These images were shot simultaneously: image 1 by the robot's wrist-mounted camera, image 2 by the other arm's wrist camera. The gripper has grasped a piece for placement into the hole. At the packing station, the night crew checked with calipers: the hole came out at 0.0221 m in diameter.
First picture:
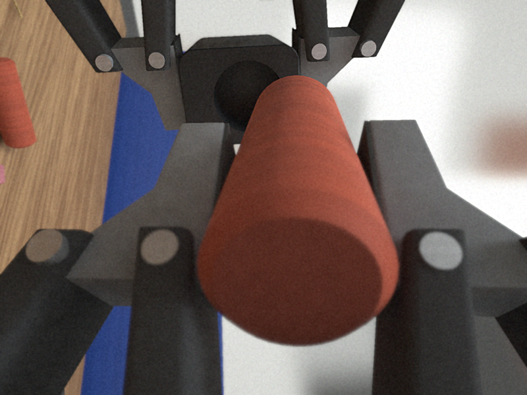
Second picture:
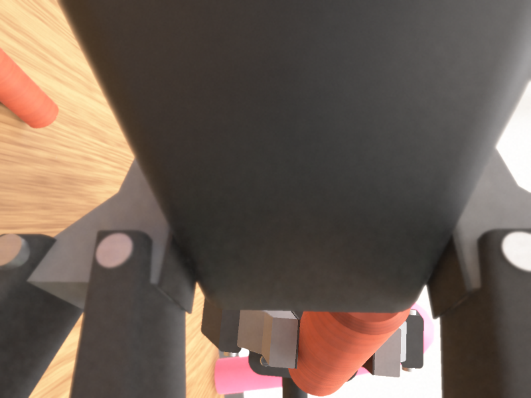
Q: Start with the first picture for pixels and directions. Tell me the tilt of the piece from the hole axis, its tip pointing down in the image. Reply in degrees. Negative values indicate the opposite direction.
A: -1
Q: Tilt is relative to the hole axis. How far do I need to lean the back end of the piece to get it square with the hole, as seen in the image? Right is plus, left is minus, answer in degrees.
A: 9°
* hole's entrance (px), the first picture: [249, 97]
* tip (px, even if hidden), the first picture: [295, 117]
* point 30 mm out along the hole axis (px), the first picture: [255, 125]
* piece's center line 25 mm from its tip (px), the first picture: [295, 151]
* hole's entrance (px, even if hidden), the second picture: [319, 235]
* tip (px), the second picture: [366, 283]
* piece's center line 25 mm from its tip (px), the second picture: [341, 324]
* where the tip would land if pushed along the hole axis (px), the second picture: [379, 229]
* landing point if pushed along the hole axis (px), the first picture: [284, 99]
